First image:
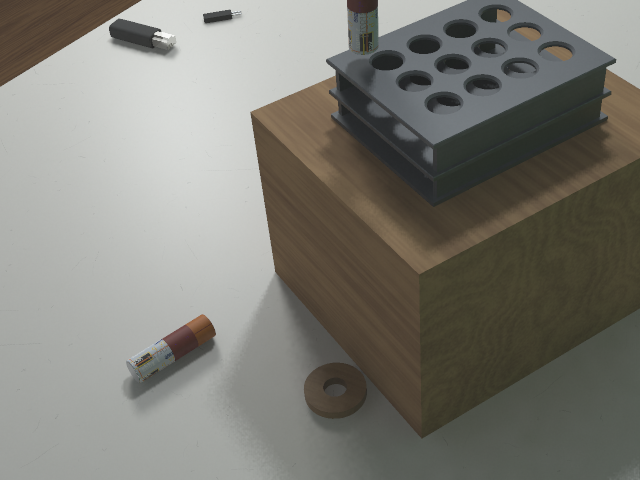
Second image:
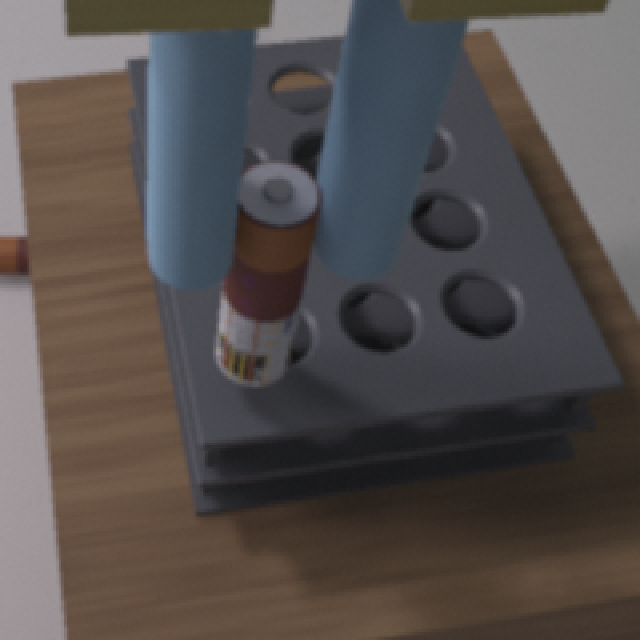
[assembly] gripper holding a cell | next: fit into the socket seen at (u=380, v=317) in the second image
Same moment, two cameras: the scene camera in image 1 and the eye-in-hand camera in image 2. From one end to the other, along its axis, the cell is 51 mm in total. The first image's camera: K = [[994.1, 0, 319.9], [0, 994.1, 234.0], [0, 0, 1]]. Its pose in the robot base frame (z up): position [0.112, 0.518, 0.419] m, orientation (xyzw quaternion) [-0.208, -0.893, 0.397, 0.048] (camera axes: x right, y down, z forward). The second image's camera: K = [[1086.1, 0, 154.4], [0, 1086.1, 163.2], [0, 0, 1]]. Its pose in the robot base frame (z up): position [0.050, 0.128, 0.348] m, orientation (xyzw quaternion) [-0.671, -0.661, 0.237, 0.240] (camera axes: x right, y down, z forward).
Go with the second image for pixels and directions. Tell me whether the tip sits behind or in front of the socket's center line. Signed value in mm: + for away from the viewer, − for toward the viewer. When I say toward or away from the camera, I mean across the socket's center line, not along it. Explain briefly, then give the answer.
The second image: tip at [252, 354], socket at [380, 317]
The first image: tip at [363, 47], socket at [414, 80]
Let g be the gap along the axis, d the offset away from the second image's camera, and s the offset to the right in the second image
s ≈ -23.0 mm
In the second image it looks -14.5 mm out along the axis: 0.55 g + 0.83 d + 0.08 s = -14.5
In the first image it looks 16.6 mm out along the axis: 0.82 g + 0.1 d - 0.56 s = 16.6
Solving: g = 7.0 mm, d = -19.9 mm
Answer: -19.9
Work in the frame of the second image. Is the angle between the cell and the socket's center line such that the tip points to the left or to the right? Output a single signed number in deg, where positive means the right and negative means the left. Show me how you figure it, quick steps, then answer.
Tip at [252, 354]
50 mm back along its center line: [277, 193]
If it were straight, that would be at [274, 198]
The difference has a component of 2.0 px to the right
At about 6.27 px/mm, that's 2.0 / 6.27 = 0.3 mm
Its upper end leans asin(0.3 / 50) = 0° that way
Answer: 0
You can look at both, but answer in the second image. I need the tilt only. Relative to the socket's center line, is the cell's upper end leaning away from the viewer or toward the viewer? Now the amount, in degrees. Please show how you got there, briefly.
Tip at [252, 354]
50 mm back along its center line: [277, 193]
If it were straight, that would be at [274, 198]
The difference has a component of 6.4 px away from the viewer
At about 4.92 px/mm, that's 6.4 / 4.92 = 1.3 mm
Its upper end leans asin(1.3 / 50) = 1° that way, so its tip points toward the viewer
Answer: 1° away
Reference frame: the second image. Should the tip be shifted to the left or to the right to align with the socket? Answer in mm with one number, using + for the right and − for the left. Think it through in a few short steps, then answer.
Tip at [252, 354], socket at [380, 317]
Gap along the axis ≈ 7.1 mm
Pushed straight in, it lands at [250, 372]
Its miss has a component of 114.7 px to the left
Scale that way ≈ 4.98 px/mm
Offset = 114.7 / 4.98 = 23.0 mm
Answer: 23.0
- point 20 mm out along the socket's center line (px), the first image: [413, 43]
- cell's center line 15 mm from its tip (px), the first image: [362, 19]
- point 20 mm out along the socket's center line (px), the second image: [396, 263]
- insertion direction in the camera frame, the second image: [0.00, 0.64, 0.77]
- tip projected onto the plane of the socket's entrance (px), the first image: [364, 59]
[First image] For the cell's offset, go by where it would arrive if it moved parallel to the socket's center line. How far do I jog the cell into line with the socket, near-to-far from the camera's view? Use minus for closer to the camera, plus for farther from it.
-19.7 mm
